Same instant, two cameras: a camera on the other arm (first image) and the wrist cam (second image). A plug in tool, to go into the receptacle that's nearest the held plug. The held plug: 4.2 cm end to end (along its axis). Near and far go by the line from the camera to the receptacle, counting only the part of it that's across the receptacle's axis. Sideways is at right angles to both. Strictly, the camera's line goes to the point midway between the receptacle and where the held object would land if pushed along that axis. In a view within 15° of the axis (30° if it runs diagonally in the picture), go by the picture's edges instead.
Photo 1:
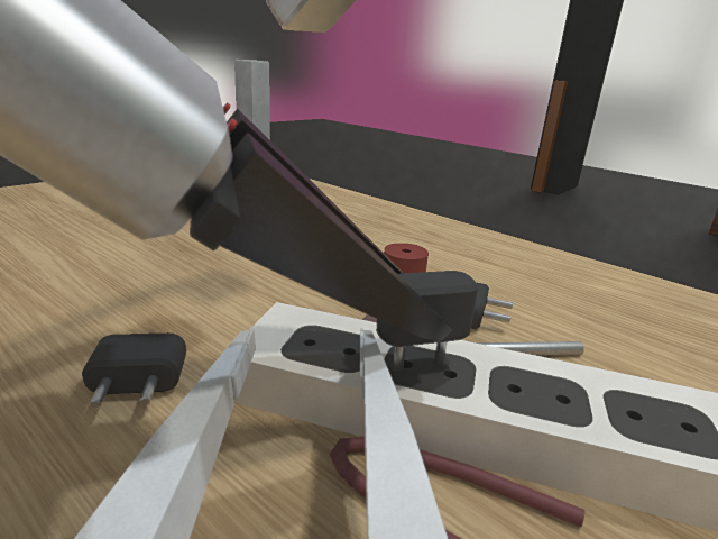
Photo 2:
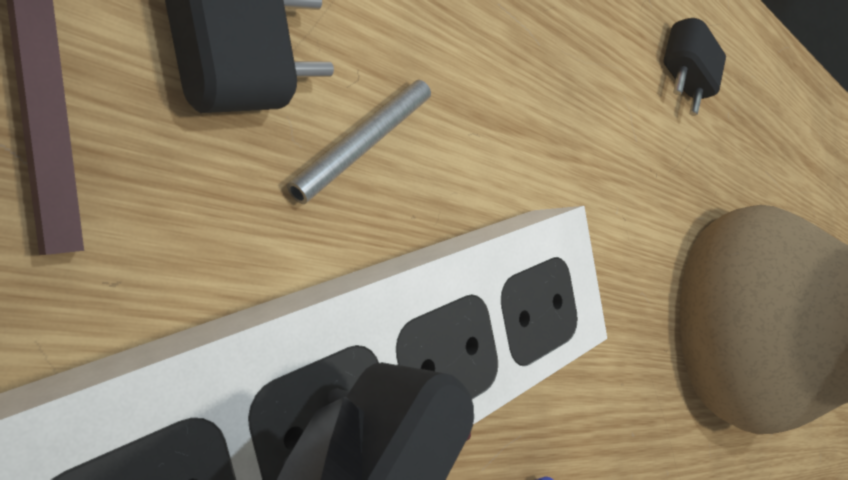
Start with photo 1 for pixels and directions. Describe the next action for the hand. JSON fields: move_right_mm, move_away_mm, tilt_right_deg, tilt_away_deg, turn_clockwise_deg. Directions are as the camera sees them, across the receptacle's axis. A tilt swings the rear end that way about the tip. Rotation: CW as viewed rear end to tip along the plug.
{"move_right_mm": 4.3, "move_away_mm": -0.4, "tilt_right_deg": 0, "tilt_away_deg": 0, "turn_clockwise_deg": 33}
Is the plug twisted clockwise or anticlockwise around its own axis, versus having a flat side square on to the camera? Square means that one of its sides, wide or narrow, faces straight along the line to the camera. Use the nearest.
Anticlockwise
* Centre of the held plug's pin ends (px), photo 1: (418, 366)
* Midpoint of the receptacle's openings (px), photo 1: (428, 369)
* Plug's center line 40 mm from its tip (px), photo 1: (429, 283)
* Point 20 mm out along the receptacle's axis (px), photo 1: (434, 328)
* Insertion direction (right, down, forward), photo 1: [-0.06, 0.91, 0.40]
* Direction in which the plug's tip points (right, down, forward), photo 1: [-0.06, 0.91, 0.40]
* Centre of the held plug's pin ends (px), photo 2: (312, 429)
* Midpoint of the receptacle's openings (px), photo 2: (326, 421)
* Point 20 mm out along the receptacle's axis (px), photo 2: (373, 437)
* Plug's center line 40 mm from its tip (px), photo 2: (417, 467)
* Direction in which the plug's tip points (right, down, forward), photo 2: [-0.66, 0.04, 0.75]
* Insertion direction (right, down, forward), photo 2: [-0.66, 0.04, 0.75]
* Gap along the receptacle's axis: 0.1 mm
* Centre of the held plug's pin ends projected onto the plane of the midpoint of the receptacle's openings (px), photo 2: (312, 429)
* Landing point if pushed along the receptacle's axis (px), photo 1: (418, 367)
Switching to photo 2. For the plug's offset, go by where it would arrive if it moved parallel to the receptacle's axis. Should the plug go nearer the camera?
No
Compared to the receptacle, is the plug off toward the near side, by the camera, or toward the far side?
Toward the near side, 3.3 mm.
